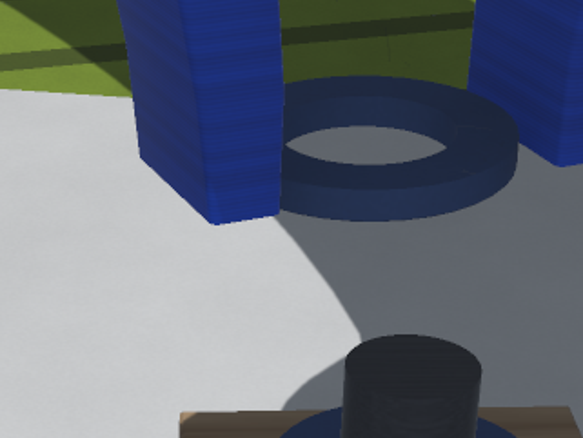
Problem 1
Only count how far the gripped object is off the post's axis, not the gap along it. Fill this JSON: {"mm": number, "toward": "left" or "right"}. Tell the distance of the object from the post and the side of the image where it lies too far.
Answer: {"mm": 8.3, "toward": "left"}
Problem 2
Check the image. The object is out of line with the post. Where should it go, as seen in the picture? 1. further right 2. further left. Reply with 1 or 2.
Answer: 1
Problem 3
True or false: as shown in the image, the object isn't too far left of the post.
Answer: False
